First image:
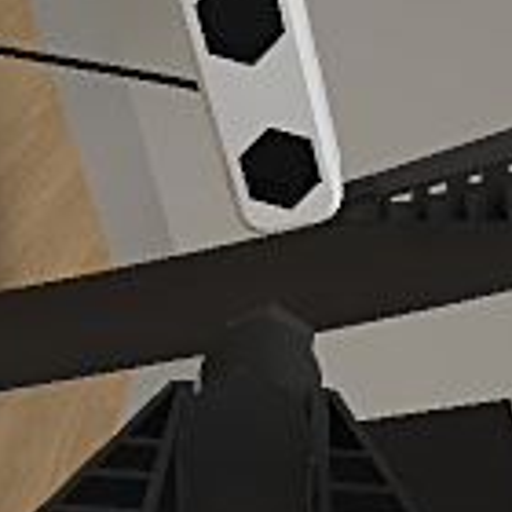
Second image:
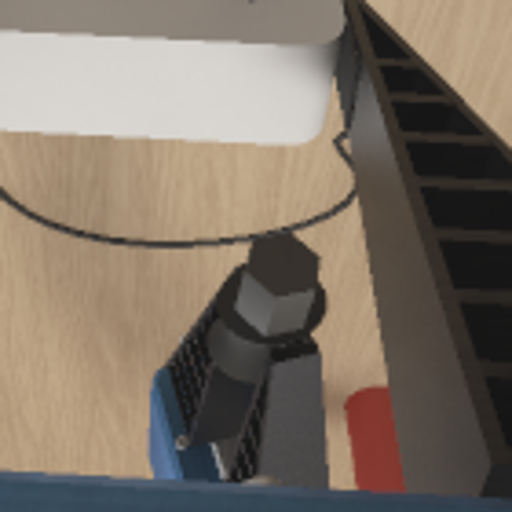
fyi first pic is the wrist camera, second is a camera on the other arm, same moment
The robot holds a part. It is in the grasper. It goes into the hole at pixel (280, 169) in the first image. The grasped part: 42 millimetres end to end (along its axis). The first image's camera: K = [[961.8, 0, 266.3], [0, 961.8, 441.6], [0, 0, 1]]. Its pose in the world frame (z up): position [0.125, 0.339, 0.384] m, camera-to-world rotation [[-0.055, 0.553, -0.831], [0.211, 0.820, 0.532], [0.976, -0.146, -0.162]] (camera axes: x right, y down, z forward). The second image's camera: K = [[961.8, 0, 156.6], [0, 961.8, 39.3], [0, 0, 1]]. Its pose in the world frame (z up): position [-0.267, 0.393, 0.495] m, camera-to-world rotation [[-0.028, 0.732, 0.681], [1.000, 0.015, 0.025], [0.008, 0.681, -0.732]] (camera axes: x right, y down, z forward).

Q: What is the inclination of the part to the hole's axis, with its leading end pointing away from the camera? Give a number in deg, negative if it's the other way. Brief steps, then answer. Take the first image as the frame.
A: Leading end at (270, 346)
30 mm back along its center line: (253, 416)
If it were straight, that would be at (263, 420)
The difference has a component of 2.9 px nearer to the camera
At about 4.48 px/mm, that's 2.9 / 4.48 = 0.6 mm
Its tail end leans asin(0.6 / 30) = 1° that way, so its leading end points further from the camera
Answer: 1

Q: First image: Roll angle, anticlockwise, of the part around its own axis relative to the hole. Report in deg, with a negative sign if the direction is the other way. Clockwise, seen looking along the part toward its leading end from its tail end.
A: -17

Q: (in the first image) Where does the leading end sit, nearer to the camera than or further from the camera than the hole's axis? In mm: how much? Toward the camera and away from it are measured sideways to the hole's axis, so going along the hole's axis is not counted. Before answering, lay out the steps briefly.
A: The first image: leading end at (270, 346), hole at (280, 169)
The second image: leading end at (283, 263), hole at (237, 99)
Let g be the gap along the axis, d the offset away from the first image's camera, and s the offset to the right in the first image
s ≈ 2.0 mm
In the first image it looks 36.5 mm out along the axis: 0.31 g + 0.95 d - 0.01 s = 36.5
In the second image it looks 40.4 mm out along the axis: 0.7 g - 0.32 d + 0.64 s = 40.4
Solving: g = 63.9 mm, d = 17.6 mm
Answer: 17.6 mm further

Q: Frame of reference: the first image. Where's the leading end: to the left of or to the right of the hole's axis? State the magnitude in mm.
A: 2.0 mm right

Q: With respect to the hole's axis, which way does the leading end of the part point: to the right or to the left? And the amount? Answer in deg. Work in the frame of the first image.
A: 4° right

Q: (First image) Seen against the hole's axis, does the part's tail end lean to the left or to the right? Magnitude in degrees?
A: 4° left
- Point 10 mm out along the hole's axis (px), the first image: (278, 182)
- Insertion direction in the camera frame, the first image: [0.05, -0.55, 0.83]
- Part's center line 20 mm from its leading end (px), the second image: (271, 303)
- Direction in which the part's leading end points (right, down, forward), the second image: [0.07, -0.70, -0.71]
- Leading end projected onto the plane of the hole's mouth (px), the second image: (318, 88)
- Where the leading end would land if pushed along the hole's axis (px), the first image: (280, 235)

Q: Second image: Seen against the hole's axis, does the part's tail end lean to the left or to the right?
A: Left

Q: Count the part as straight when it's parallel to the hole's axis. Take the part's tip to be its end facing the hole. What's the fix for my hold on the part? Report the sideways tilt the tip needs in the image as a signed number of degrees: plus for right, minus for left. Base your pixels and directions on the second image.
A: -3°
